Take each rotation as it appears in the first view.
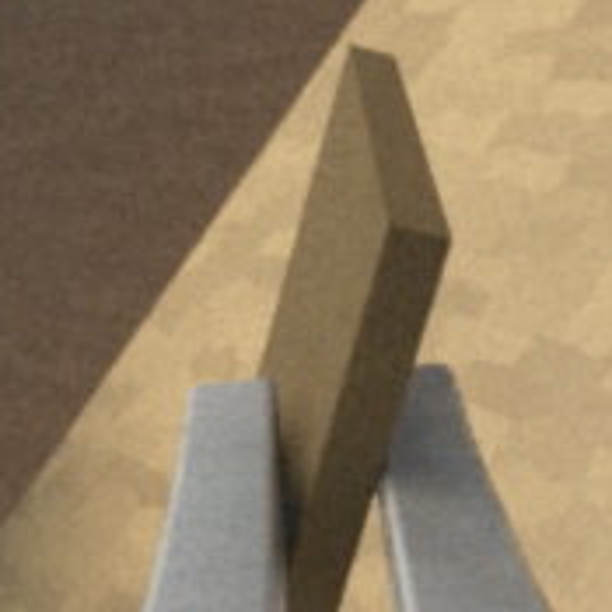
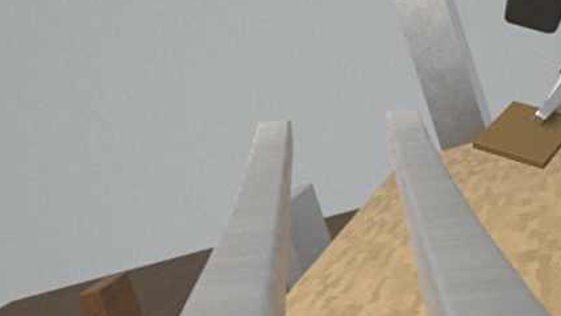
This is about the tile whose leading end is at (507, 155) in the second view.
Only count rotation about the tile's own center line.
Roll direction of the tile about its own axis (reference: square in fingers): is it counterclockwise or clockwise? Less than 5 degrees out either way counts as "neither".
clockwise
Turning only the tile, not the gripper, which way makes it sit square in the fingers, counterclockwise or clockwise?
counterclockwise
